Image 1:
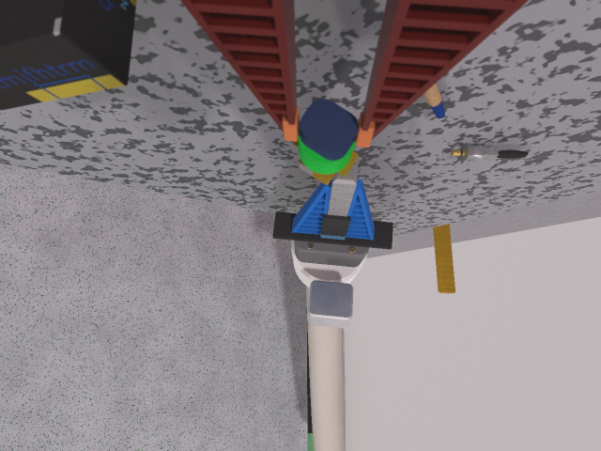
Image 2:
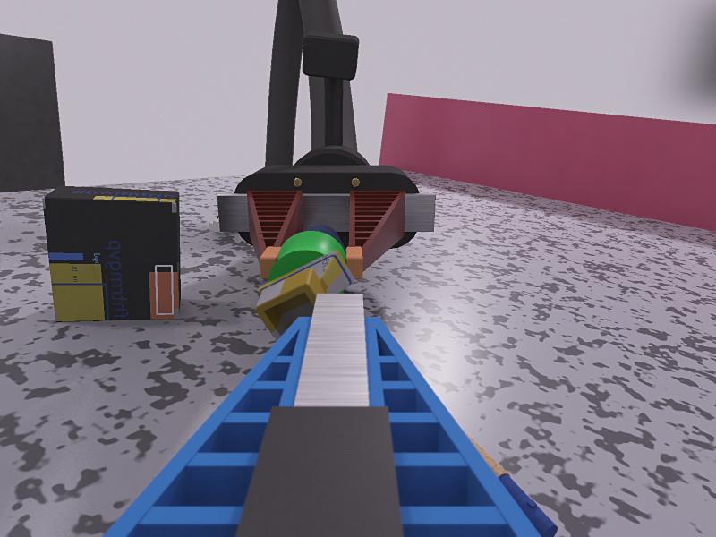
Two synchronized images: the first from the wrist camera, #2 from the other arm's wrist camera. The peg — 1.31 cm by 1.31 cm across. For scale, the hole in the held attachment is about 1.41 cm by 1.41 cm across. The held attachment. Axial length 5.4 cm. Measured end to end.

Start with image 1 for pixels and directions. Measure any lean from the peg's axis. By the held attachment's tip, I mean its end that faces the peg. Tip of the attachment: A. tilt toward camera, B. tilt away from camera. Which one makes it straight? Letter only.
A
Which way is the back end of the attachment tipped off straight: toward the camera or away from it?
The back end is tipped toward the camera.
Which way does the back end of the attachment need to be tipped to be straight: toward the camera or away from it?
The back end needs to be tipped away from the camera.
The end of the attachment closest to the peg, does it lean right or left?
It leans left.
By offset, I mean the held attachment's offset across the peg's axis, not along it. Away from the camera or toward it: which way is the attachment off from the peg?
away
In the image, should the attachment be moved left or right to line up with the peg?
Right
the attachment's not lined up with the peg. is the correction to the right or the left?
to the right
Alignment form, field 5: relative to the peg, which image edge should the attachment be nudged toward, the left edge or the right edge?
Right edge
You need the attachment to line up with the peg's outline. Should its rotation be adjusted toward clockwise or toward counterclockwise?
It should be adjusted toward counterclockwise.
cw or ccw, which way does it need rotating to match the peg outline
ccw
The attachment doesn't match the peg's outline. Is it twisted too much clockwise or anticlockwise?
clockwise
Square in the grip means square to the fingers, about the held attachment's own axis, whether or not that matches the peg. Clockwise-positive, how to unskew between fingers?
-28°
